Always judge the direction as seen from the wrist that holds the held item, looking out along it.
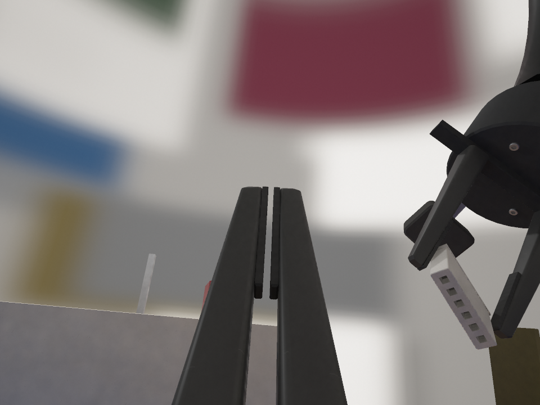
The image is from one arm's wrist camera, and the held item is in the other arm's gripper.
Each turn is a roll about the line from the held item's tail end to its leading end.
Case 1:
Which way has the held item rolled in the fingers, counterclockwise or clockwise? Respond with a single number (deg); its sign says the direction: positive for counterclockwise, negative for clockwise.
19

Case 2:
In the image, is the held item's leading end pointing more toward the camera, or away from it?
toward
